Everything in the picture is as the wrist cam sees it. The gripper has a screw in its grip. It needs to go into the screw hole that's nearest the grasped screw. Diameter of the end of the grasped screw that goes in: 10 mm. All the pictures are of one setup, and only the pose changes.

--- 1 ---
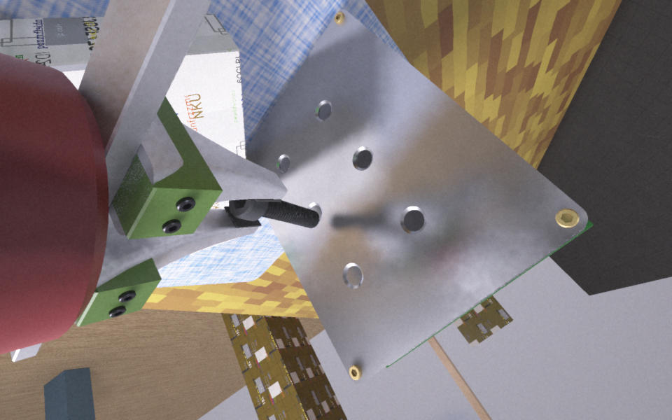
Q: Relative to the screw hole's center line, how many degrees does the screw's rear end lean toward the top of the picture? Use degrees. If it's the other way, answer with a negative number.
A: 6
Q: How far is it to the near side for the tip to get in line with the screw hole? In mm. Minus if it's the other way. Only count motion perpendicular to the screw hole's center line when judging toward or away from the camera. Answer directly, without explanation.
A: -8
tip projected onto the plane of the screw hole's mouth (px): (324, 220)
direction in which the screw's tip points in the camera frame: [0.52, 0.21, 0.83]

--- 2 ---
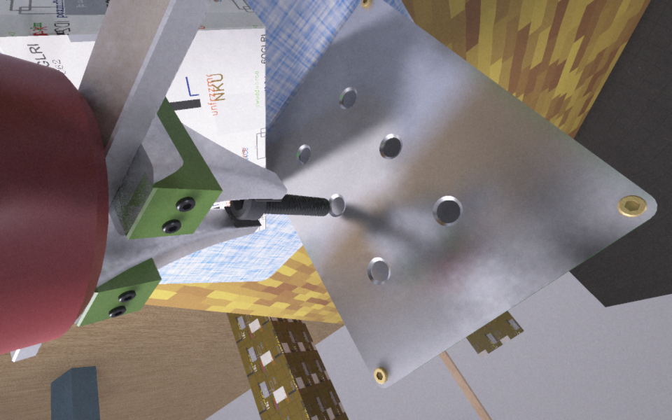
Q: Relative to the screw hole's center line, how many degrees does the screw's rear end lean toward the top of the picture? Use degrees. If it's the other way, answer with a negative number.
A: -4
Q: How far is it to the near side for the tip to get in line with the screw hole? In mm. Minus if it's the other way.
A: 0
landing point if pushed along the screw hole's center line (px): (335, 209)
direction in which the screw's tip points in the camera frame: [0.65, 0.06, 0.75]

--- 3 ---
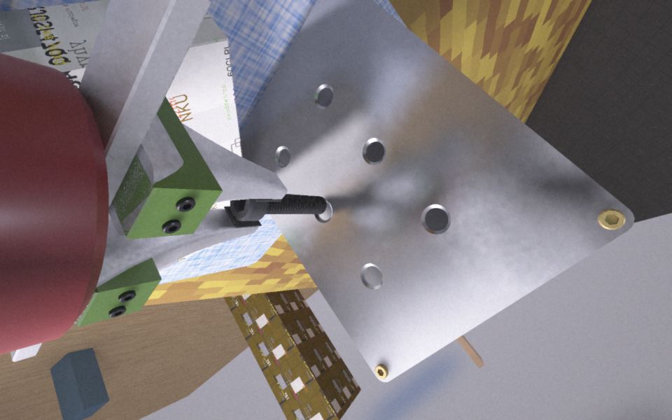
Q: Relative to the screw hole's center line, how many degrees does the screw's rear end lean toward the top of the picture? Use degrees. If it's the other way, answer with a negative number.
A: 4
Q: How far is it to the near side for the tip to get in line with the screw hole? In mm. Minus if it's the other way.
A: -1
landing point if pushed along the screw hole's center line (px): (324, 205)
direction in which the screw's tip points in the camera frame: [0.60, 0.03, 0.80]

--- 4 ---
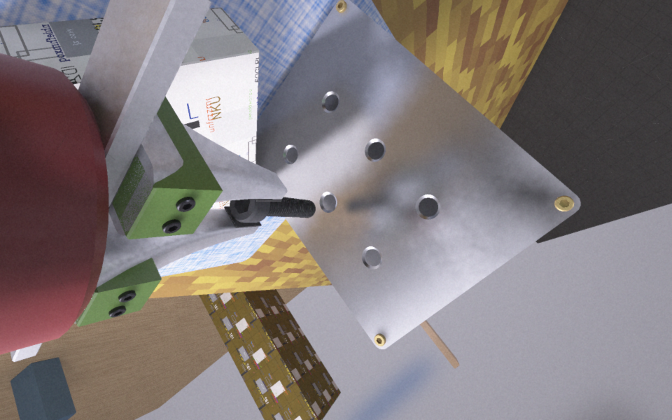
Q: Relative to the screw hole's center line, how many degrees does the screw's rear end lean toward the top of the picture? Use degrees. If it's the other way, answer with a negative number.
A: 5
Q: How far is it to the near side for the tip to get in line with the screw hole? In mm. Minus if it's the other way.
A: -3
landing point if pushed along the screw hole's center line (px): (332, 207)
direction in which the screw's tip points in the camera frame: [0.45, 0.06, 0.89]

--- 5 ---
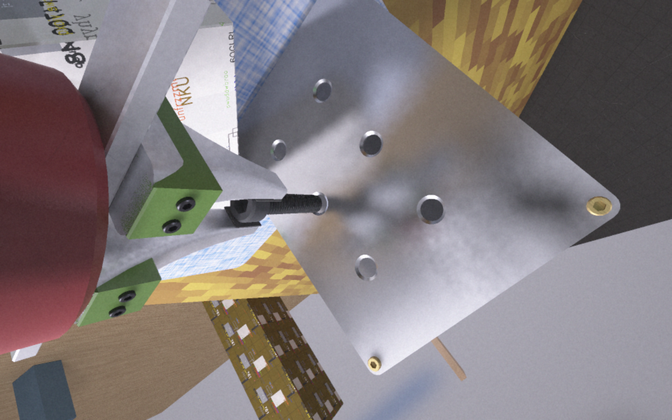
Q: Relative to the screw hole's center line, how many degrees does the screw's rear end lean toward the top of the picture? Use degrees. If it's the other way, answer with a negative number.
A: 0
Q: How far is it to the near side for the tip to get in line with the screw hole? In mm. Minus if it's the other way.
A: 0
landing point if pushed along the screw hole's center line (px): (318, 203)
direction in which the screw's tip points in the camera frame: [0.54, 0.00, 0.84]

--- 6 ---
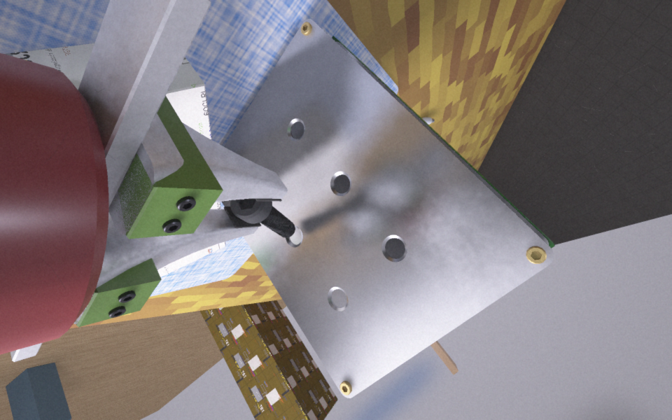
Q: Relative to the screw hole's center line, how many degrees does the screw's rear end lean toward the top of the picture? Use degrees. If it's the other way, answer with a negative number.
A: 16
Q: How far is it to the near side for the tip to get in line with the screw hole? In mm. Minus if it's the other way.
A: -3
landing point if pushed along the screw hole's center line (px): (296, 228)
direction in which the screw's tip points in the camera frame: [0.18, 0.31, 0.93]

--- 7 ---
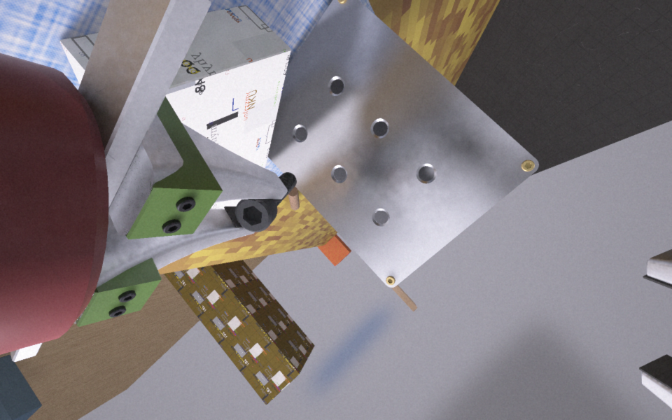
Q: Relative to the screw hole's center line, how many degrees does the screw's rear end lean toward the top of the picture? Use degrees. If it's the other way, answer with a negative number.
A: -13
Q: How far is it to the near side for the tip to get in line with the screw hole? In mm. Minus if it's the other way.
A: 5
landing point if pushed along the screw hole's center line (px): (332, 172)
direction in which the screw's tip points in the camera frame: [0.14, -0.35, 0.93]

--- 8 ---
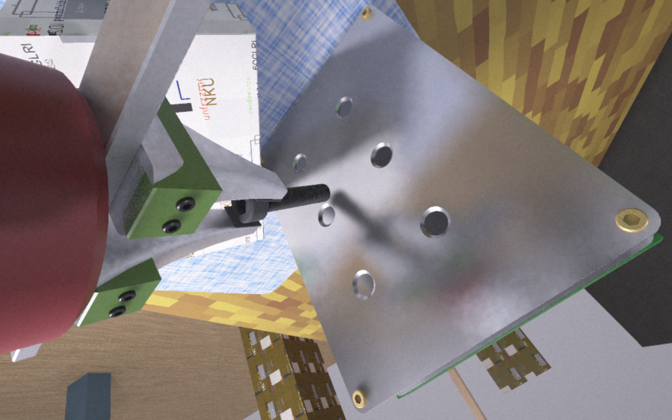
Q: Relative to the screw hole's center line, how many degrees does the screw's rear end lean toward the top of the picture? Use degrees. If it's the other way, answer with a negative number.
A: -18
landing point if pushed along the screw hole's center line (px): (330, 194)
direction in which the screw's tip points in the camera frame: [0.64, -0.13, 0.76]
